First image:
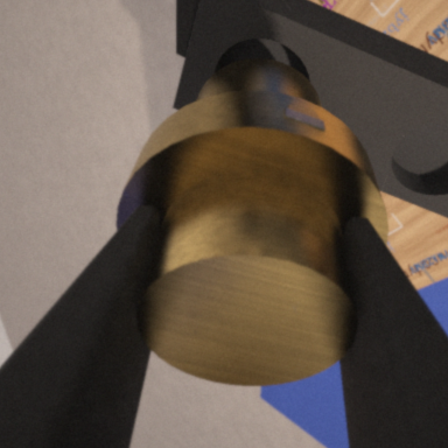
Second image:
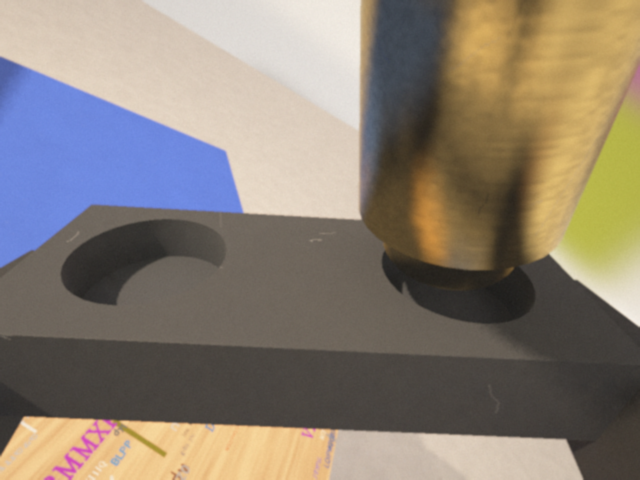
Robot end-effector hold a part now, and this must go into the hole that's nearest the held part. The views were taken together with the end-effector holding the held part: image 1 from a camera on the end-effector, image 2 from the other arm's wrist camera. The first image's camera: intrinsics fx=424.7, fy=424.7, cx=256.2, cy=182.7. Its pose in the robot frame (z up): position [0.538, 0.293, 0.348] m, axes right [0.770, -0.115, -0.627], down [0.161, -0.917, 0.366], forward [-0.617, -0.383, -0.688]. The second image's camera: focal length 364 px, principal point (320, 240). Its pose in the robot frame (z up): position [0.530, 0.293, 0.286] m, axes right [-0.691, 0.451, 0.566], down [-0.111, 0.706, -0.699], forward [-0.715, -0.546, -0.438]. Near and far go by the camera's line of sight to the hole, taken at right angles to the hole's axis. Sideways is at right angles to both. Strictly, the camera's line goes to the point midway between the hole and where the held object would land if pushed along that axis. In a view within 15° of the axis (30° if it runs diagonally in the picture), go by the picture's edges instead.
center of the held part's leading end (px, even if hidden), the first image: (259, 103)
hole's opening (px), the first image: (261, 86)
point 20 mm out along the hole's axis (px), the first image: (244, 133)
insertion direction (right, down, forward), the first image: [0.18, -0.65, 0.74]
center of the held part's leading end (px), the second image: (446, 247)
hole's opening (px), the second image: (454, 271)
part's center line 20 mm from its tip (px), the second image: (470, 127)
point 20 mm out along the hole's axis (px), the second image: (493, 146)
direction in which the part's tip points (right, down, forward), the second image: [0.06, 0.79, 0.61]
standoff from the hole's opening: 0.0023 m
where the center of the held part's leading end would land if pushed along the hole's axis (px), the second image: (442, 259)
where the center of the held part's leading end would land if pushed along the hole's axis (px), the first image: (260, 98)
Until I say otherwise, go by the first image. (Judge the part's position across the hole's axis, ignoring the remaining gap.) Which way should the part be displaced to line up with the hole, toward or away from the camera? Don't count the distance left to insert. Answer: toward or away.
toward
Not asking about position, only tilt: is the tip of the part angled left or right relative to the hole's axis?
left
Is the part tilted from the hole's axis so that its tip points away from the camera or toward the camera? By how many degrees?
6.1° away
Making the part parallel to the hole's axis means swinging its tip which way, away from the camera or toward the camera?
toward
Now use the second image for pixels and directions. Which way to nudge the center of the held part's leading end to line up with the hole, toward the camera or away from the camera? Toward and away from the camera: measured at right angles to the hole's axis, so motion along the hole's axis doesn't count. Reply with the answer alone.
toward
